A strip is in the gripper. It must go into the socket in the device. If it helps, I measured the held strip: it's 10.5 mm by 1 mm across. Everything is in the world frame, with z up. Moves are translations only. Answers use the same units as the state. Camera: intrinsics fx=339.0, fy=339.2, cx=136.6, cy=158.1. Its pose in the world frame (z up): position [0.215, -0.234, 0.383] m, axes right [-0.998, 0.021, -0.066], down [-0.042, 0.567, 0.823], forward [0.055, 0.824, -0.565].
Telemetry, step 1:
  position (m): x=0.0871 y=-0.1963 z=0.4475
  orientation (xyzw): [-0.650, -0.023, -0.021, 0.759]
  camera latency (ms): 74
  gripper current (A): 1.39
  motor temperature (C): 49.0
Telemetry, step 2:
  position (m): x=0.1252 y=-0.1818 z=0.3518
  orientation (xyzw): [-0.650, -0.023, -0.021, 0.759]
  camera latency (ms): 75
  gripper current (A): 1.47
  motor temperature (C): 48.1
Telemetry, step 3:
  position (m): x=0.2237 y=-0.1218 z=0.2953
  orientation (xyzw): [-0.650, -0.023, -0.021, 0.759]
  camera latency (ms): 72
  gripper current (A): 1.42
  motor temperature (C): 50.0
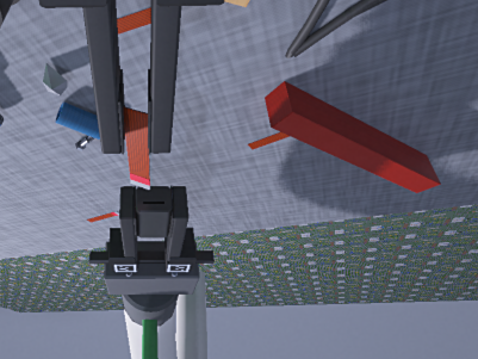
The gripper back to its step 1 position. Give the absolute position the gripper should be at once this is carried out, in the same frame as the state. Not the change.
x=0.0871 y=-0.1963 z=0.4475
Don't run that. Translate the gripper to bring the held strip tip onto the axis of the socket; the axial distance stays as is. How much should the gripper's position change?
x=-0.0073 y=-0.0001 z=0.0032
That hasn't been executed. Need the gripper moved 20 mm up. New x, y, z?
x=0.2237 y=-0.1218 z=0.3153
